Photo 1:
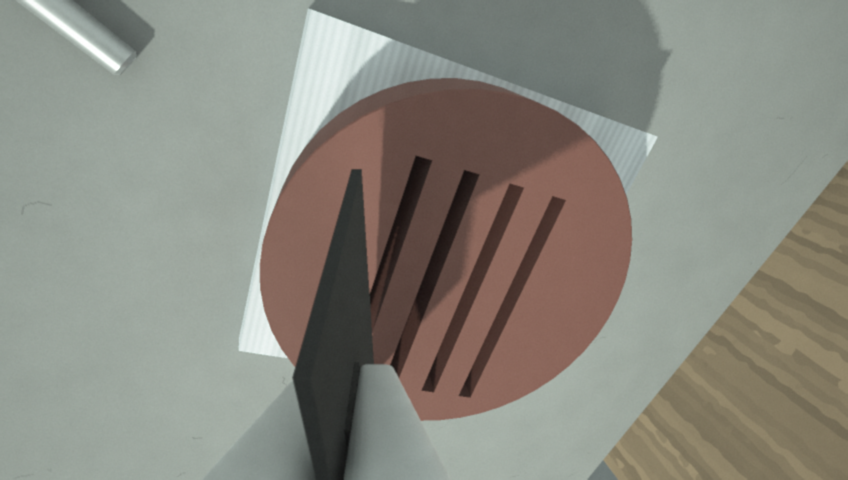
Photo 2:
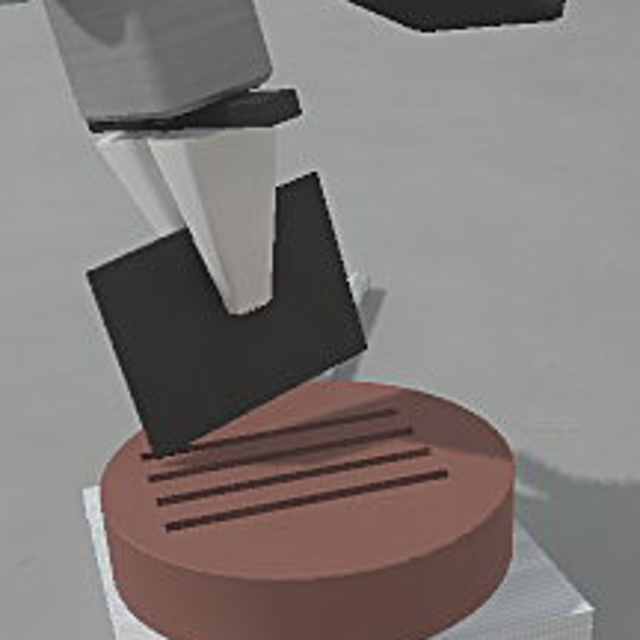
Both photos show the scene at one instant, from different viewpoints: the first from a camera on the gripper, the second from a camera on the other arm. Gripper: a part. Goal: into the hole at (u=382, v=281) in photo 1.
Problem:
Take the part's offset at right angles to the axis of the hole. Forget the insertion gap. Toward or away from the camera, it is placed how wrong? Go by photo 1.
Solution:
Too much toward the camera
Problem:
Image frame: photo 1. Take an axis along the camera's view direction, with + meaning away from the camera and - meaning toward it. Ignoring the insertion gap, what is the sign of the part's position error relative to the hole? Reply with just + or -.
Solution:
-
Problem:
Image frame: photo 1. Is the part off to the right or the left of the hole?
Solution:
It's off to the left.
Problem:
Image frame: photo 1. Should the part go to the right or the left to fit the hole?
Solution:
It should go to the right.
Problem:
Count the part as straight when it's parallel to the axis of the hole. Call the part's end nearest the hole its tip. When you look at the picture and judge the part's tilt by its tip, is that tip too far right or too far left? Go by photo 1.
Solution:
The tip is too far right.
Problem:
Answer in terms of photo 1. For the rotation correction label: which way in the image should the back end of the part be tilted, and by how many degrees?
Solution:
Right, 9°
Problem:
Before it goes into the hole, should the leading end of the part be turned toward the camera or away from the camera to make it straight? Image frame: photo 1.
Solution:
away
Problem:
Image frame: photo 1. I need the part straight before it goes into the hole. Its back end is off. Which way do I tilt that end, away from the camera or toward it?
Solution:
Toward the camera.
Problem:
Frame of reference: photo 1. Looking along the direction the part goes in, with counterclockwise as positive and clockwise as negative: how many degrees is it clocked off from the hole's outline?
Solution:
18°
